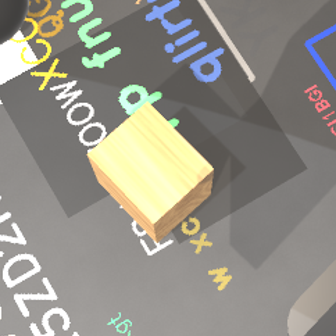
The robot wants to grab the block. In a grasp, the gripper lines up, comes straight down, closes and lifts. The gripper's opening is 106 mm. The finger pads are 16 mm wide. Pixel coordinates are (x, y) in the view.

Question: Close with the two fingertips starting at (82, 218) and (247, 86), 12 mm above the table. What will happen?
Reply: It's held firmly, and lifts cleanly.
